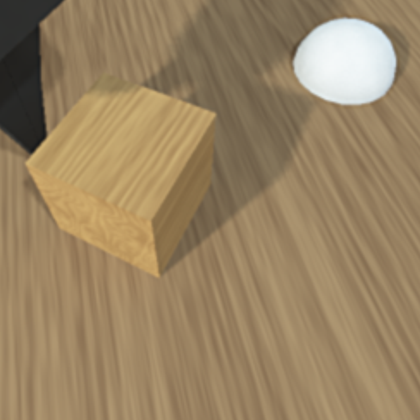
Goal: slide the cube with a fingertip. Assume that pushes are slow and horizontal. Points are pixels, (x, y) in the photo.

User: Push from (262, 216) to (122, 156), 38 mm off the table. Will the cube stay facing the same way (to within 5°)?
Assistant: Yes
